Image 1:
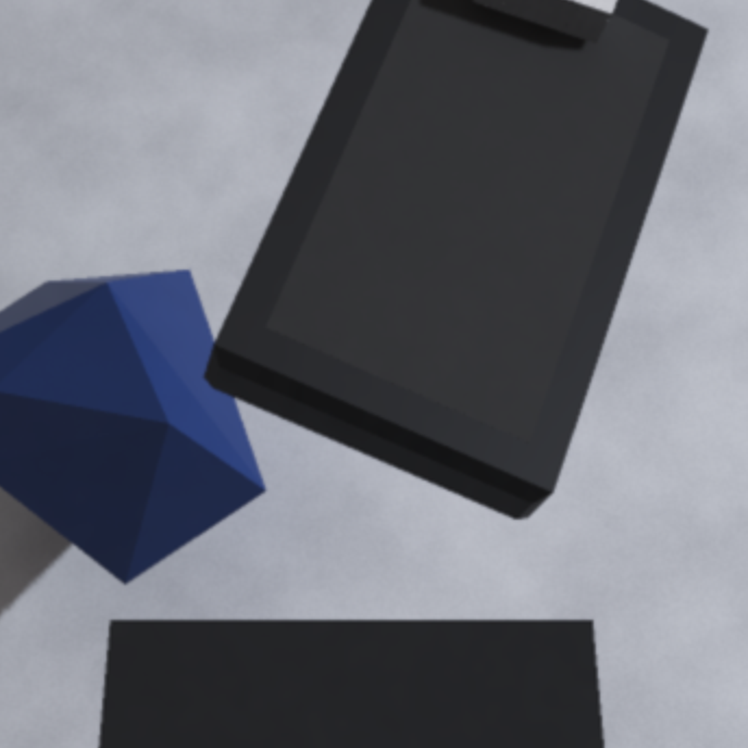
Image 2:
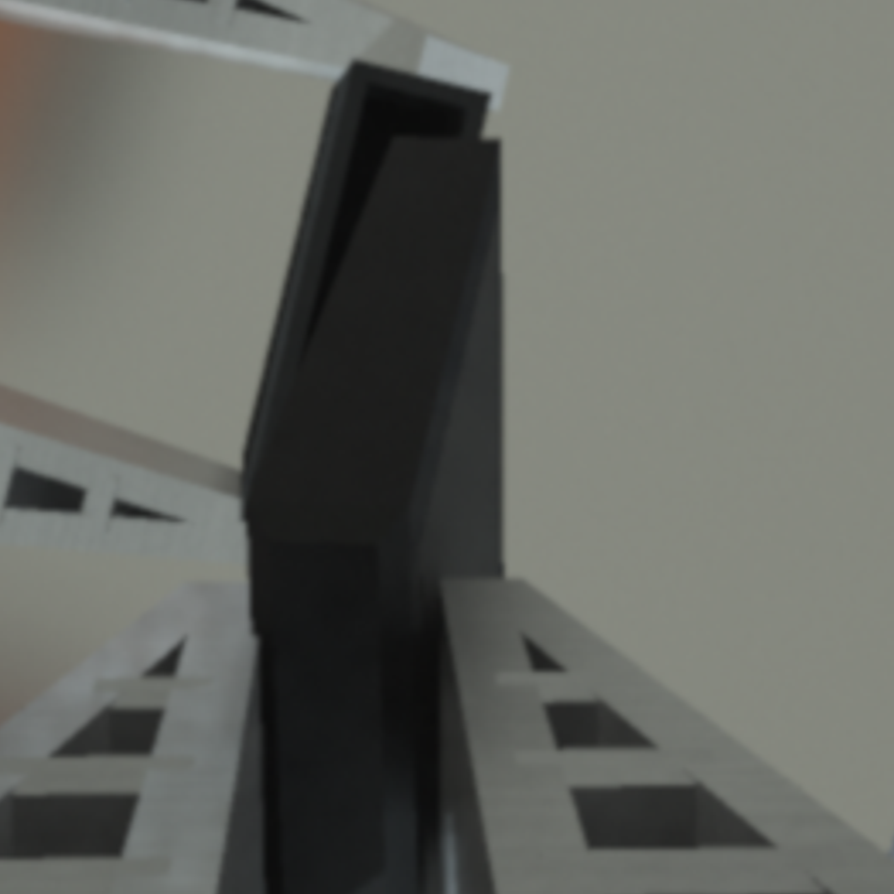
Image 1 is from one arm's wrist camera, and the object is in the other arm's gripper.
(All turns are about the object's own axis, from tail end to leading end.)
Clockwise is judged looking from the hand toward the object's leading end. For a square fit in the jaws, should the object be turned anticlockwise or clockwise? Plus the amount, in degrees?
clockwise, 1°
